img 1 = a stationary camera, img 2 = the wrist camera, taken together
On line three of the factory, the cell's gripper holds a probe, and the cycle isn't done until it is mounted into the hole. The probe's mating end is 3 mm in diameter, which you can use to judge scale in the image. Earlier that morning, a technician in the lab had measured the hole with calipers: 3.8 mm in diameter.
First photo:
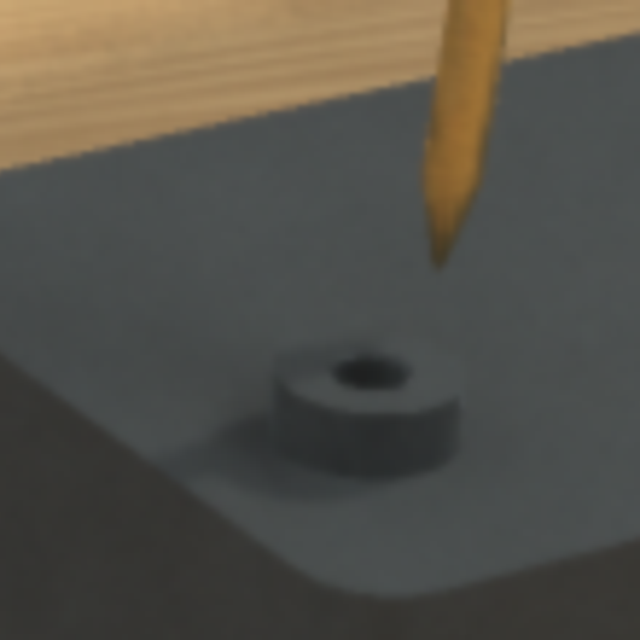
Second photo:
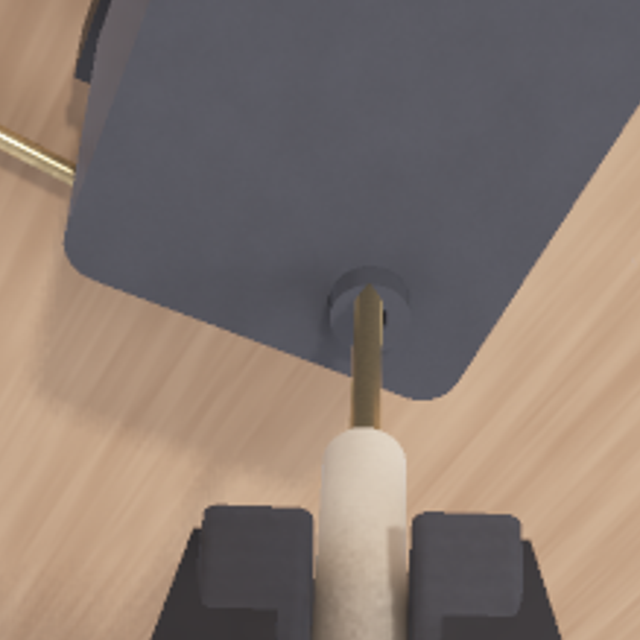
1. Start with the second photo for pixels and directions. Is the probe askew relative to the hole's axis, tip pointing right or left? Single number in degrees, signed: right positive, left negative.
1.5
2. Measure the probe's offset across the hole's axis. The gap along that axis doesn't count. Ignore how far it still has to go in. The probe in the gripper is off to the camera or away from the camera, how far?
To the camera, 7 mm.
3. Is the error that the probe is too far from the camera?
No
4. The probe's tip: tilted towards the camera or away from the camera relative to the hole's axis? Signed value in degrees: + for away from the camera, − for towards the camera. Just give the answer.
9.9
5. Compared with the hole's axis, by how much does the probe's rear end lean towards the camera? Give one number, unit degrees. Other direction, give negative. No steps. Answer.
9.9
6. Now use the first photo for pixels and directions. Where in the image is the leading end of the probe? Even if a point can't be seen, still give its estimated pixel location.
[437, 270]
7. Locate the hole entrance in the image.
[370, 371]
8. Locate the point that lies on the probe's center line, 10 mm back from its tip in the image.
[469, 64]
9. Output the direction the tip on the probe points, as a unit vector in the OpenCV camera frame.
[-0.11, 0.89, 0.44]
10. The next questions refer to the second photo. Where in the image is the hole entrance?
[370, 319]
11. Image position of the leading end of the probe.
[369, 285]
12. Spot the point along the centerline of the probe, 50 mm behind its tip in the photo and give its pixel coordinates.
[361, 555]
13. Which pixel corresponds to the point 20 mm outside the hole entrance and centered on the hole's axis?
[373, 438]
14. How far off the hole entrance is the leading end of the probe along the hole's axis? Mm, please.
3 mm
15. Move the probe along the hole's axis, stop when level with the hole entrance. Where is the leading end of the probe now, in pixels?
[368, 269]
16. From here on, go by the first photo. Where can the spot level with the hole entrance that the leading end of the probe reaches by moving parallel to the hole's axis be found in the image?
[431, 323]
